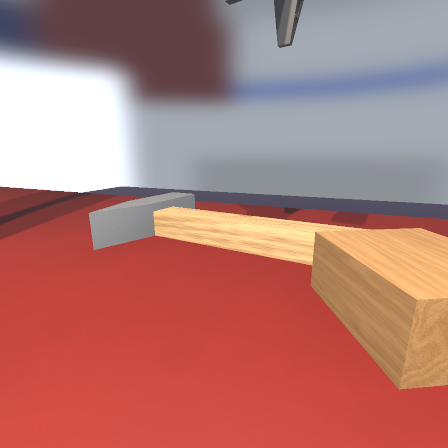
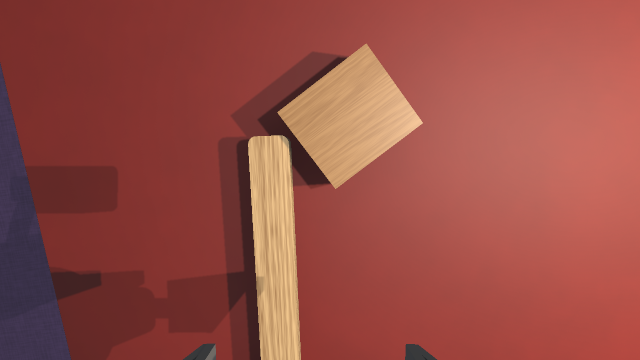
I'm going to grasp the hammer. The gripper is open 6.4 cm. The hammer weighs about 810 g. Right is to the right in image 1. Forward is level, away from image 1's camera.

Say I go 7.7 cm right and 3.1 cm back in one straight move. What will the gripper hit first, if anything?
Nothing
